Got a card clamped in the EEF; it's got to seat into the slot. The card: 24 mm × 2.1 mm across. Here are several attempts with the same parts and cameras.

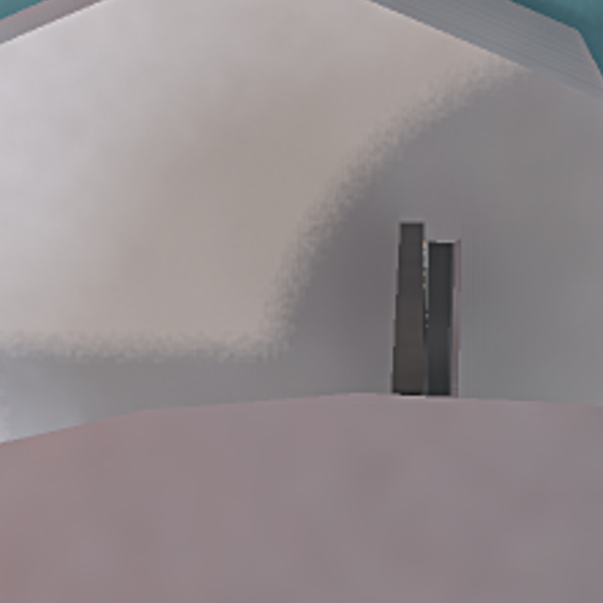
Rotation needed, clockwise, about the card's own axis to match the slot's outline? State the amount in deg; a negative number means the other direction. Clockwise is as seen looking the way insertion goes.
2
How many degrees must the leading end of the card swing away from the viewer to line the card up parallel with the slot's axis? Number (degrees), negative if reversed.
0
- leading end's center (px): x=416, y=342
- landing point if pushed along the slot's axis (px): x=416, y=334
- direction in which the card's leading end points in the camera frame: [-0.04, -0.26, 0.97]
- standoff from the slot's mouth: 1.8 mm

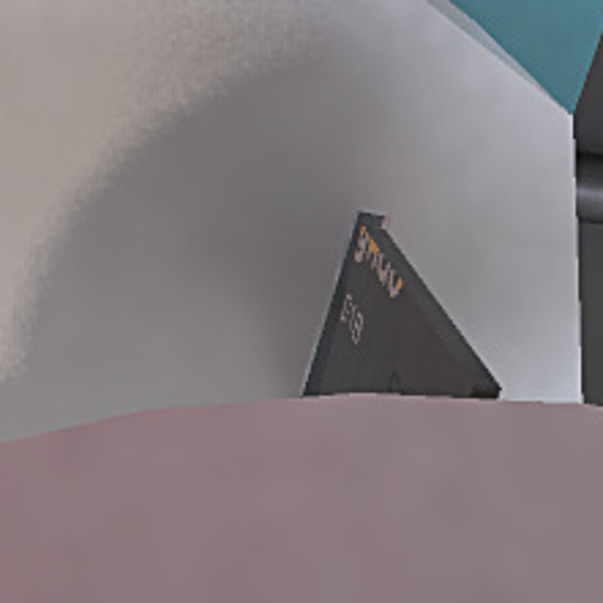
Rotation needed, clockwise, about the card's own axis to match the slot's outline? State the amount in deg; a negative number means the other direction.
1
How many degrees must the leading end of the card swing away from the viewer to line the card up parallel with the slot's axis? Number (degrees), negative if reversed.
-4
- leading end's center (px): x=342, y=346
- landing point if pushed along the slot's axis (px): x=336, y=332
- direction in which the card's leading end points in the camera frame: [-0.32, -0.25, 0.91]
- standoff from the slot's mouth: 2.7 mm

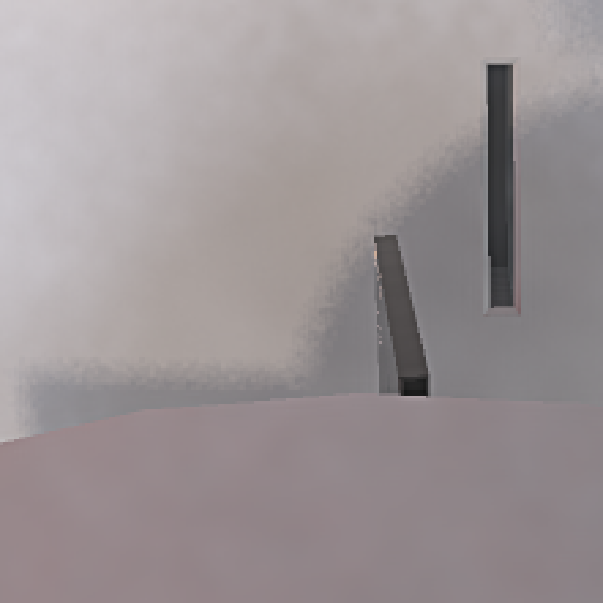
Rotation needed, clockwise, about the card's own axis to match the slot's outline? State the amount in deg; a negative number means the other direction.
0
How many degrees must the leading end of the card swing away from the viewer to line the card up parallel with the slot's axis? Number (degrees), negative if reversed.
0
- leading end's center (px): x=389, y=357
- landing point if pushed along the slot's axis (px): x=391, y=326
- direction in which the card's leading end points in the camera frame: [-0.14, -0.19, 0.97]
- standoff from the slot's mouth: 7.8 mm

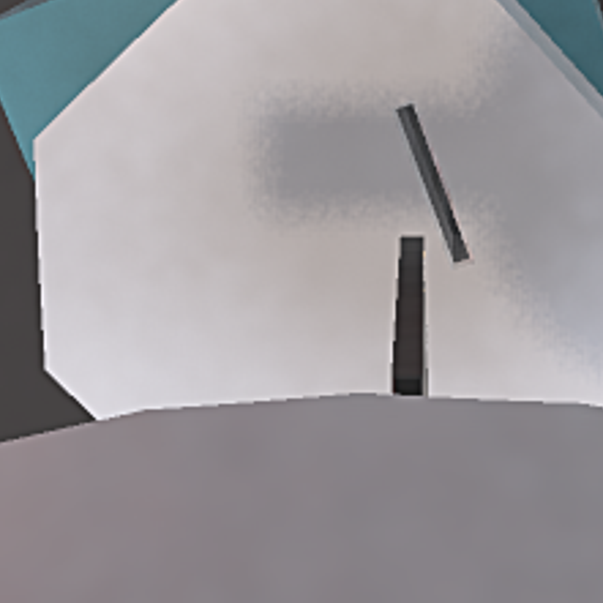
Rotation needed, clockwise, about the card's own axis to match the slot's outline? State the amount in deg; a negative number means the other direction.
-18
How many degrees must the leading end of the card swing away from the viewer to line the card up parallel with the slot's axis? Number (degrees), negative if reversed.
-3
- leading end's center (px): x=416, y=357
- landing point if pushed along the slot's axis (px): x=419, y=160
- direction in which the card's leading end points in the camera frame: [-0.05, -0.19, 0.98]
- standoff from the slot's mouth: 64.1 mm
